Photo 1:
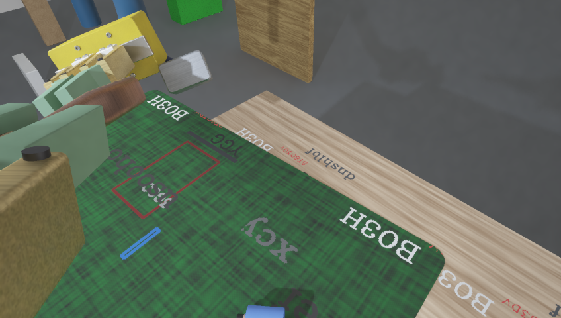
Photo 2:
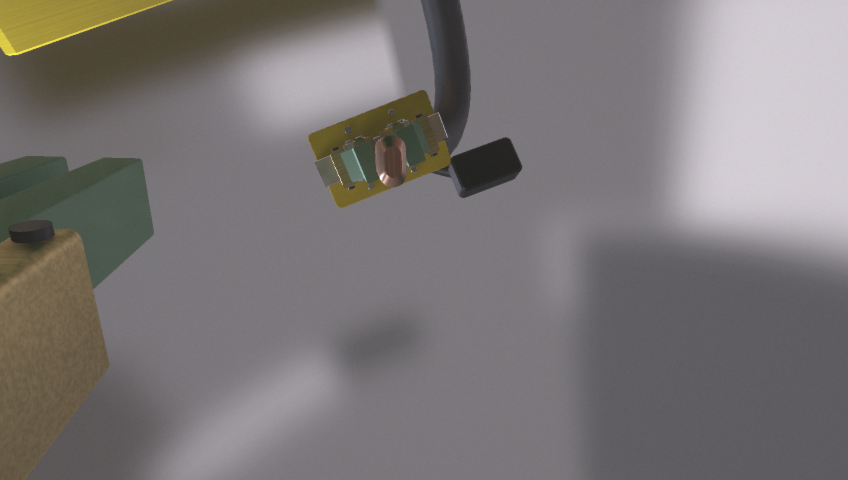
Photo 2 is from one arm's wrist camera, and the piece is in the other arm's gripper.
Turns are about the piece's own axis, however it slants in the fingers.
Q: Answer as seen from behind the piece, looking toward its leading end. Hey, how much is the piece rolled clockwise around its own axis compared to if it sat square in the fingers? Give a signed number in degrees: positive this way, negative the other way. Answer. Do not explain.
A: -19.4
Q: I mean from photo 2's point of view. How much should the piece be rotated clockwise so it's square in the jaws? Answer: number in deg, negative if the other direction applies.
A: -19.4
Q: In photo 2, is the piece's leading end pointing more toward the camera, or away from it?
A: Toward
